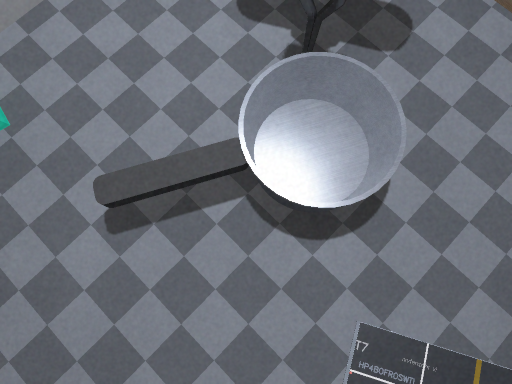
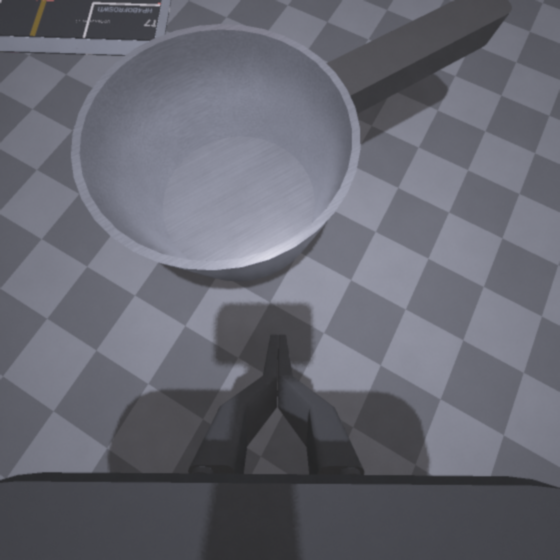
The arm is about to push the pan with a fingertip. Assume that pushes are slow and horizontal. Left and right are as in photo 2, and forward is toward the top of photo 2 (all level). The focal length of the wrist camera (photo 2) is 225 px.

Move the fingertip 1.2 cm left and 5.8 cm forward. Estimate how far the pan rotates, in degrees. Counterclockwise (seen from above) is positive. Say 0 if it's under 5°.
0

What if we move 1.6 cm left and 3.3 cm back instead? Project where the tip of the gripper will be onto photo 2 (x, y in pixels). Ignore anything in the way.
[247, 414]

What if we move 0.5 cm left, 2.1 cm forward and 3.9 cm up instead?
[265, 303]

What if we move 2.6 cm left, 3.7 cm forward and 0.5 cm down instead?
[235, 285]

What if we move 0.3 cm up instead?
[277, 349]
